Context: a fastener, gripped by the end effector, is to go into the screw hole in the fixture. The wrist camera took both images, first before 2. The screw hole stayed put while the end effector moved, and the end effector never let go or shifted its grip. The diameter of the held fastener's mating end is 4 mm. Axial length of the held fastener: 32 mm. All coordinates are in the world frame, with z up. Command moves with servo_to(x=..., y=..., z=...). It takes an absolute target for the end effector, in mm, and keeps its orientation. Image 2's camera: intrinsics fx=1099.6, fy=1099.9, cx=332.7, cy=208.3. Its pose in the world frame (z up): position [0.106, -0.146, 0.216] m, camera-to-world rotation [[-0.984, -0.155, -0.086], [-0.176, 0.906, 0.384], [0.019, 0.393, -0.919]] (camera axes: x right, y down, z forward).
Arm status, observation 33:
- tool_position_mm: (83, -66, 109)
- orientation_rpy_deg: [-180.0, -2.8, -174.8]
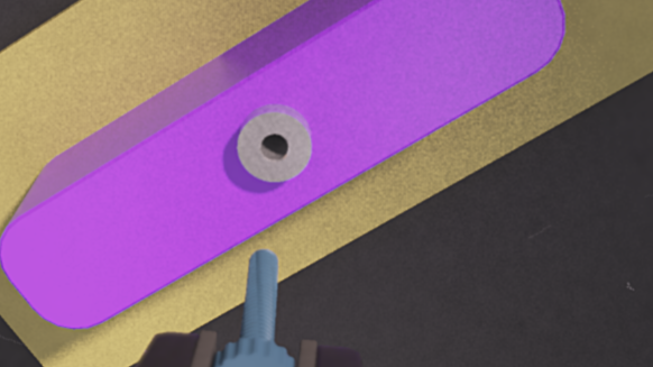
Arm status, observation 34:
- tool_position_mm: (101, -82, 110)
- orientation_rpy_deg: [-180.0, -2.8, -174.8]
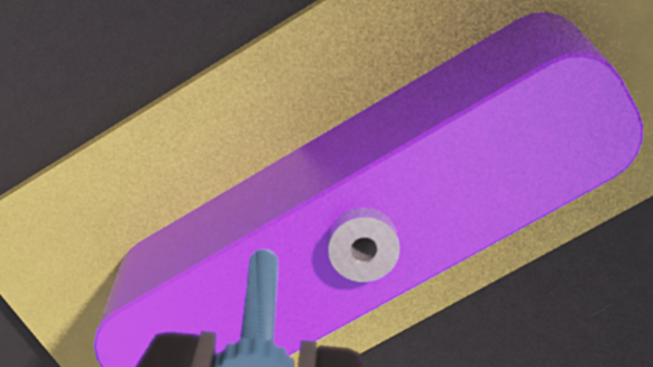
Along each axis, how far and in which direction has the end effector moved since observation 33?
(18, -16, 1)
